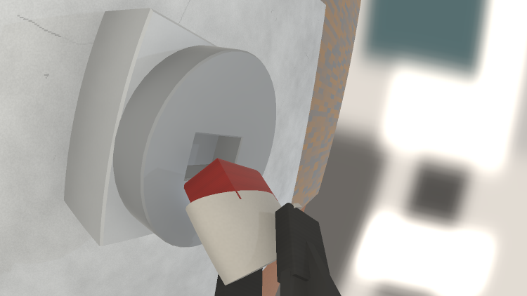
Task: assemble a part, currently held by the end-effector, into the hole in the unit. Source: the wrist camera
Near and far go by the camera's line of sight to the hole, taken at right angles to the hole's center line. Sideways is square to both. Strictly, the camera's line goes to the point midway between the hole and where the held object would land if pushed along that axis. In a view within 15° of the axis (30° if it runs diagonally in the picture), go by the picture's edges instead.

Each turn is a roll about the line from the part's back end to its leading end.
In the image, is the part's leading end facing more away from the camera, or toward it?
Away

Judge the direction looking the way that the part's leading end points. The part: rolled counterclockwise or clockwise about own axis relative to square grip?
Clockwise

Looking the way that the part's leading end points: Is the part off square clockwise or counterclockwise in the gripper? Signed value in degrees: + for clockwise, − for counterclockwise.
11

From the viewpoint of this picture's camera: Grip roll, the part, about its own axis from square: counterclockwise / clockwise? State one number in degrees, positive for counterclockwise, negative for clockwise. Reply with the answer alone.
-11
